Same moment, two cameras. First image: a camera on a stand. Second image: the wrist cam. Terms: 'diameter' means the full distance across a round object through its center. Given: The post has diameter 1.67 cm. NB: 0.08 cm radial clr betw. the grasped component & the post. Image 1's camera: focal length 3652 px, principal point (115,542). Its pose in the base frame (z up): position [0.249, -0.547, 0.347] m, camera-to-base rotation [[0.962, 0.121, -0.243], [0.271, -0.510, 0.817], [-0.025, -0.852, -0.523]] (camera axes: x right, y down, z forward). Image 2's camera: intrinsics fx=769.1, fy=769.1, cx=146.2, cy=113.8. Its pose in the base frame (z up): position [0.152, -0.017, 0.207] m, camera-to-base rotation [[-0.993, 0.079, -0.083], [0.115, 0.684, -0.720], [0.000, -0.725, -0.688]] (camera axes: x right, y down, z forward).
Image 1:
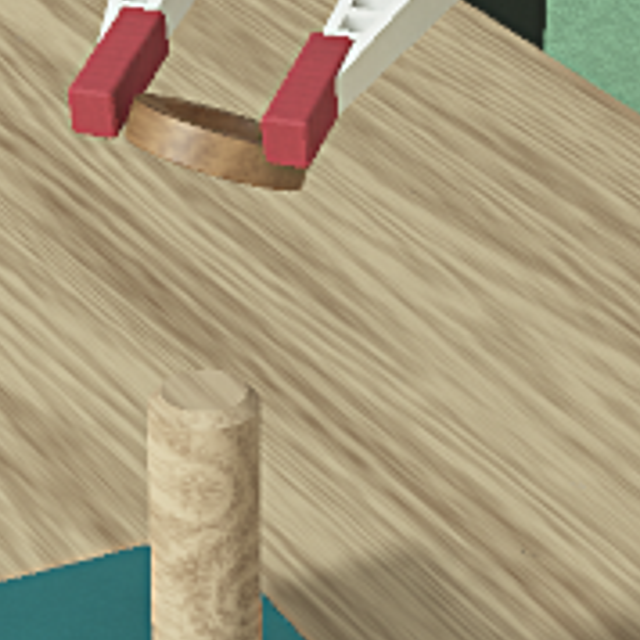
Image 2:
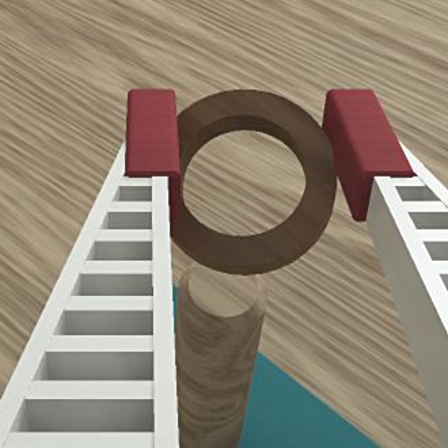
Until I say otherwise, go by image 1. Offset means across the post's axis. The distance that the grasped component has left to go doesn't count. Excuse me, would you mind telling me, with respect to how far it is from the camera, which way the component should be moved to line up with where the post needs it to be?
Nearer the camera

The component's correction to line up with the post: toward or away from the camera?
Toward

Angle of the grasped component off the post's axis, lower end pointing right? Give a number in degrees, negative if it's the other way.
-17.3

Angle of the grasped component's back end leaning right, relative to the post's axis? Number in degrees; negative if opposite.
+17.3

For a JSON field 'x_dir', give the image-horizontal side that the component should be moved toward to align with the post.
left

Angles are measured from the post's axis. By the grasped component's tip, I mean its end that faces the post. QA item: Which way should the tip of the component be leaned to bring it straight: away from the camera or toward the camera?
The tip should be leaned 17.0° away from the camera.

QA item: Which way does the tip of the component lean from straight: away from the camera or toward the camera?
The tip leans 17.0° toward the camera.

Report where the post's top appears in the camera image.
(203,390)

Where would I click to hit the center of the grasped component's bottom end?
(212,162)

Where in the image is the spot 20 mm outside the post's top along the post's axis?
(201,268)

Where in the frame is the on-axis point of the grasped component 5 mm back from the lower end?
(222,128)

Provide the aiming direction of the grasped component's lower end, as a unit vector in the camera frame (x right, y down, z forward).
[-0.28, 0.93, 0.25]

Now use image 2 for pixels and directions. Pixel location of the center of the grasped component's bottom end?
(243,186)

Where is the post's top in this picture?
(223,286)

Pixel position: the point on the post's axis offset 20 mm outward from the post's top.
(231,218)

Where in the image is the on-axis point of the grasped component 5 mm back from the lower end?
(241,175)

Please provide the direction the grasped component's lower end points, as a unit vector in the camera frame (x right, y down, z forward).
[0.18, 0.41, 0.90]

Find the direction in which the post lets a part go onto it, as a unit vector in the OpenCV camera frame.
[0.00, 0.73, 0.69]

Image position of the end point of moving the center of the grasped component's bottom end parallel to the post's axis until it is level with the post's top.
(227,312)

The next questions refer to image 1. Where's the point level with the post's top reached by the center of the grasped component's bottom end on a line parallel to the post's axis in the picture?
(215,372)

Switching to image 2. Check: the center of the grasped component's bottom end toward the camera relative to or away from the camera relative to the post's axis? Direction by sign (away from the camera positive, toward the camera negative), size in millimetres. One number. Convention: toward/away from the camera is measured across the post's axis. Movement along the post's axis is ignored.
-5.4

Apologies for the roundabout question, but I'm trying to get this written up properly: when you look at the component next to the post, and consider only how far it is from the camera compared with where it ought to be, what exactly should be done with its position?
Move it farther from the camera
